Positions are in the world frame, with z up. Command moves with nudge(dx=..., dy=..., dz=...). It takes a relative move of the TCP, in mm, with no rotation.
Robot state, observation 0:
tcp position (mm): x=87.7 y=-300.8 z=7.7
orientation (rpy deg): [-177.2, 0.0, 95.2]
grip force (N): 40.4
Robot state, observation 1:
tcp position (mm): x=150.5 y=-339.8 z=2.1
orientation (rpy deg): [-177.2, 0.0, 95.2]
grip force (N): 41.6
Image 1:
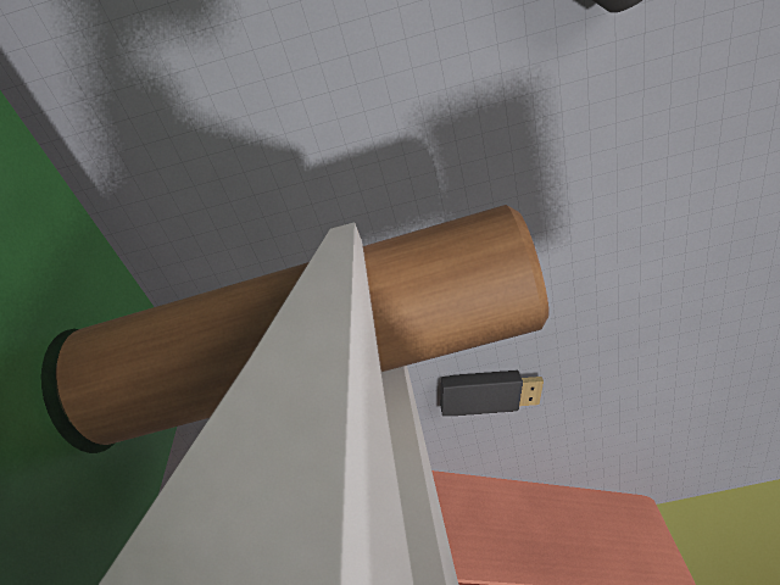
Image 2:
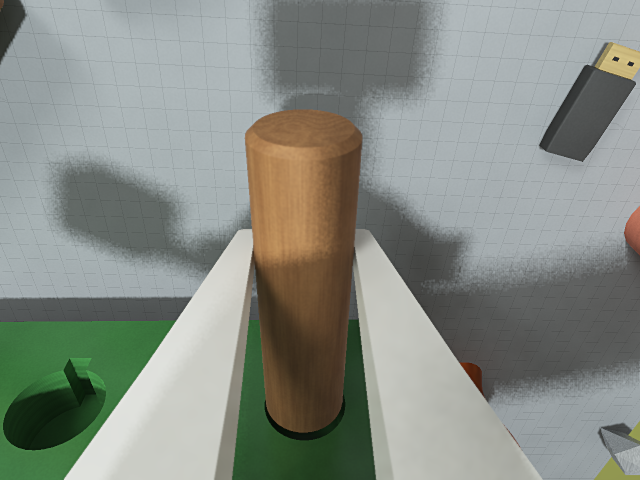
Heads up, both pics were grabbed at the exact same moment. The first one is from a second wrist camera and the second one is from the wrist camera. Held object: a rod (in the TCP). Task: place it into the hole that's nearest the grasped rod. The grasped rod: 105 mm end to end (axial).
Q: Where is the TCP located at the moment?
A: x=150.5 y=-339.8 z=2.1

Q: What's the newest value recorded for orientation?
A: [-177.2, 0.0, 95.2]

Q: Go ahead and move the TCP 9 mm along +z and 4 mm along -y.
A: nudge(dx=0.0, dy=-4.0, dz=9.0)
